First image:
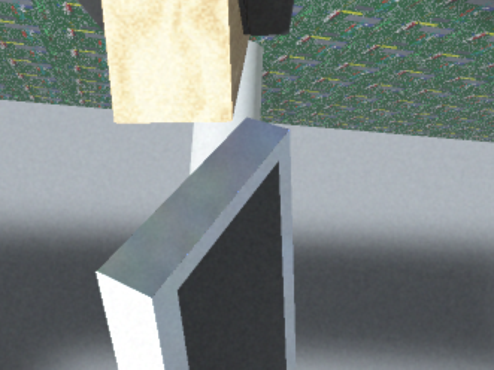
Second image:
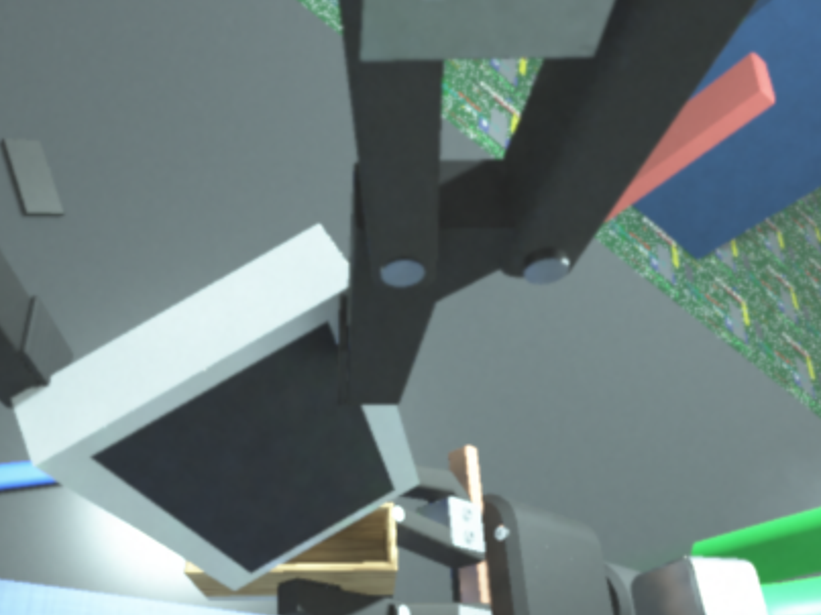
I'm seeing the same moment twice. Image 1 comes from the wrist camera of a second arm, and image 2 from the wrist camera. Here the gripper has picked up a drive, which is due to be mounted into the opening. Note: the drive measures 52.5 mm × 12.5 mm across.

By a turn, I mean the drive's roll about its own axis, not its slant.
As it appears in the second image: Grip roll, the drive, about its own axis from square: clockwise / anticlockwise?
anticlockwise
